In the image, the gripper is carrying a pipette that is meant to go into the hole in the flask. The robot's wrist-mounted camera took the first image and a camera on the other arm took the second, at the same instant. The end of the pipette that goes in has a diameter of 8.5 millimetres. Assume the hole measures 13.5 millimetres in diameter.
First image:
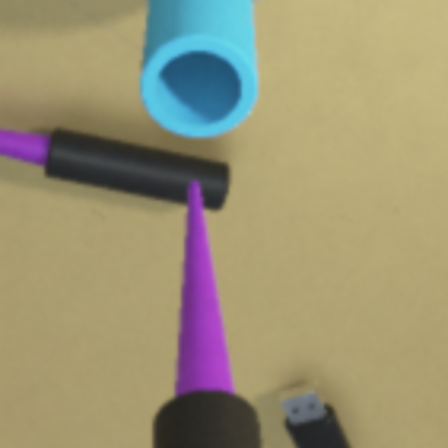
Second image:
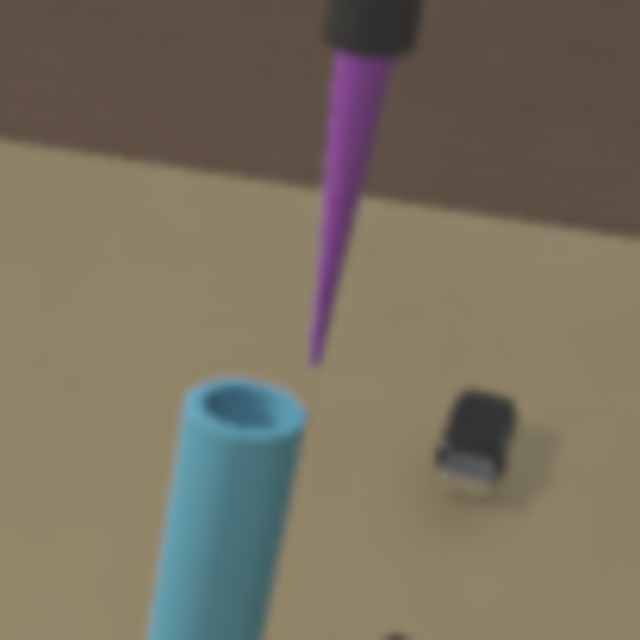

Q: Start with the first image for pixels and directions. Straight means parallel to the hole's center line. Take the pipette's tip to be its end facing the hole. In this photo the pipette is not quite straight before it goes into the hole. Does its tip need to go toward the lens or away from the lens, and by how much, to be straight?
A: Away from the lens, 2°

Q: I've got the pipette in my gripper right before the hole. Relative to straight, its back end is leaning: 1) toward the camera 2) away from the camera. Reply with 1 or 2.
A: 2

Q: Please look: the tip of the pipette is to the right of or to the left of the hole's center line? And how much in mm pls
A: Left, 0.5 mm

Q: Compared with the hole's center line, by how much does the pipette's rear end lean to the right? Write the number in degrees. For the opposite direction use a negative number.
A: 3

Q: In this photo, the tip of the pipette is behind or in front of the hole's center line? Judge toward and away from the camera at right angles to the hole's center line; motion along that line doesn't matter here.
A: Behind

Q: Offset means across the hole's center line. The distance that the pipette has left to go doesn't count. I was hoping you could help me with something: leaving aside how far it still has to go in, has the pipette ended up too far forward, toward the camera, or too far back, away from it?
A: back

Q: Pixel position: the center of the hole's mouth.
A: (198, 89)

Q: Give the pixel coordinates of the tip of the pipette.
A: (193, 185)

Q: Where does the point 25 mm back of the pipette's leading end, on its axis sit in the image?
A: (199, 288)

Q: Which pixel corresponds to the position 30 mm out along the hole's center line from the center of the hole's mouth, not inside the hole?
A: (196, 204)

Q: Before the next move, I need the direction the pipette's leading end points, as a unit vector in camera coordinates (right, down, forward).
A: [-0.05, -0.60, 0.80]

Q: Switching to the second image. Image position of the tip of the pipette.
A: (314, 365)

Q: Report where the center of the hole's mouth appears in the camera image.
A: (246, 407)

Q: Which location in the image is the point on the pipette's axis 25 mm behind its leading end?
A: (339, 212)

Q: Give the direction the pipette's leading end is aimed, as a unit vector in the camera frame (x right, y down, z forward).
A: [-0.04, 0.85, 0.53]

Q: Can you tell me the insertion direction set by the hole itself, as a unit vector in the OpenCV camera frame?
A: [-0.06, 0.82, 0.57]

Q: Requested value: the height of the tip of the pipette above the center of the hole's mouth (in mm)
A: 1.1 mm

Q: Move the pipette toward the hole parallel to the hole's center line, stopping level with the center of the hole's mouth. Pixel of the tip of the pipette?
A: (313, 371)

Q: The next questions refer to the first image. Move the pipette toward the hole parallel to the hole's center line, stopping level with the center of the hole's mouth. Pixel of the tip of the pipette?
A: (193, 181)

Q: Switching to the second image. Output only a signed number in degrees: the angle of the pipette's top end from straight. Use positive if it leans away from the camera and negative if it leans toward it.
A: 3
